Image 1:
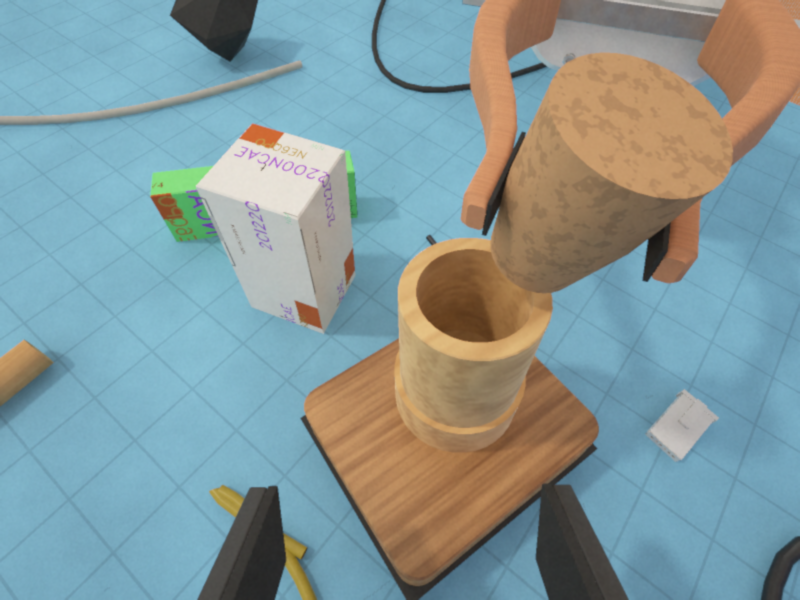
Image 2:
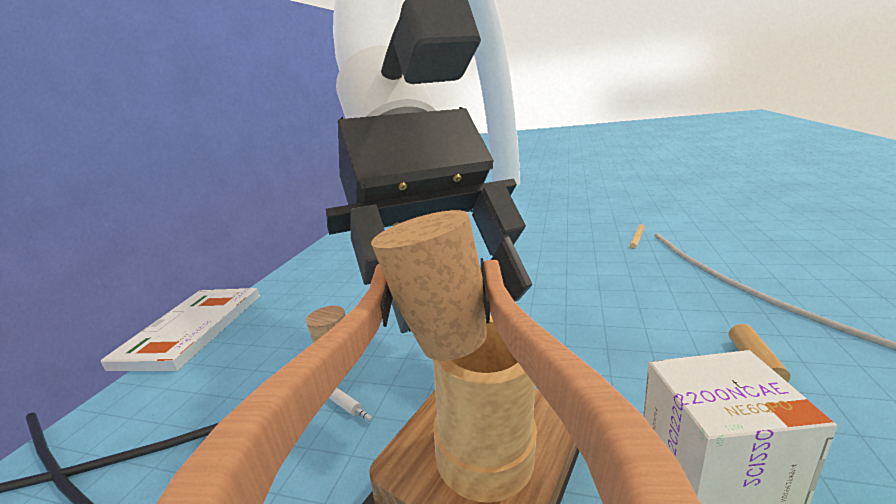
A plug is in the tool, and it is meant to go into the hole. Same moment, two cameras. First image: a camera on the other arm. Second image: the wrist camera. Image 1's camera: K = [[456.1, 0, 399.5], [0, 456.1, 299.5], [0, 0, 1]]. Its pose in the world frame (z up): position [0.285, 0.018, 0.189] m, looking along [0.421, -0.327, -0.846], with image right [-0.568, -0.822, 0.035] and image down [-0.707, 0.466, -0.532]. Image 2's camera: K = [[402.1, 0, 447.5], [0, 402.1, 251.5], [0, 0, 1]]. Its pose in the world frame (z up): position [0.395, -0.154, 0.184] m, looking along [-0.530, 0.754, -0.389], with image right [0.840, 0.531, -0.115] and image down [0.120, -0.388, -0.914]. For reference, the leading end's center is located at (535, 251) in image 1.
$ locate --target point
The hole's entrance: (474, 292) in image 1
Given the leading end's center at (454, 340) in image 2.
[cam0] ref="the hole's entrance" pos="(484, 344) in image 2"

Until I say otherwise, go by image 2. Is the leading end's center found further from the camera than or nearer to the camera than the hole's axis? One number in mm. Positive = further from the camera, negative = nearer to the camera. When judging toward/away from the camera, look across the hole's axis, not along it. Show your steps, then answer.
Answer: Image 2: leading end at (454, 340), hole at (484, 344)
Image 1: leading end at (535, 251), hole at (474, 292)
Let g be the gap along the axis, d the offset away from image 2's camera, and s the offset to the right in image 2
s ≈ -11.3 mm
In image 2 it looks 1.4 mm out along the axis: 0.78 g + 0.63 d + 0.03 s = 1.4
In image 1 it looks 13.2 mm out along the axis: 0.62 g - 0.77 d + 0.15 s = 13.2
Solving: g = 10.8 mm, d = -10.6 mm
Answer: -10.6
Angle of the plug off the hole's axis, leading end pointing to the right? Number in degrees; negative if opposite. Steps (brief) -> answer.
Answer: Leading end at (454, 340)
30 mm back along its center line: (431, 265)
If it were straight, that would be at (451, 267)
The difference has a component of 20.5 px to the left
At about 2.98 px/mm, that's 20.5 / 2.98 = 6.9 mm
Its rear end leans asin(6.9 / 30) = 13° that way, so its leading end points to the right
Answer: +13
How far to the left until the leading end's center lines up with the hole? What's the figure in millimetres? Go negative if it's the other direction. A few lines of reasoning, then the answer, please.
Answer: Leading end at (454, 340), hole at (484, 344)
Gap along the axis ≈ 10.8 mm
Pushed straight in, it lands at (455, 363)
Its miss has a component of 29.2 px to the left
Scale that way ≈ 2.59 px/mm
Offset = 29.2 / 2.59 = 11.3 mm
Answer: -11.3
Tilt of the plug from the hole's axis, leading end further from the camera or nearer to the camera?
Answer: nearer
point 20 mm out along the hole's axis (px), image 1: (484, 240)
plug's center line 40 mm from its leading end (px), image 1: (627, 136)
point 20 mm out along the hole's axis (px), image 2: (484, 302)
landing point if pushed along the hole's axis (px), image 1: (526, 277)
